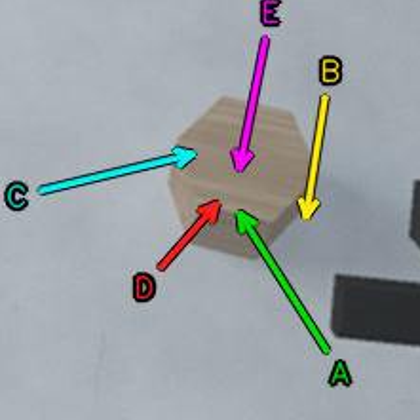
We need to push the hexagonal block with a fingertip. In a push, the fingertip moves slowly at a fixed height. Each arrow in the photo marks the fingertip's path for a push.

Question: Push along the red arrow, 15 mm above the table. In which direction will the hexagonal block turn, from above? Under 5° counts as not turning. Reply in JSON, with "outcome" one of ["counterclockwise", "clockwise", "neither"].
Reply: {"outcome": "neither"}
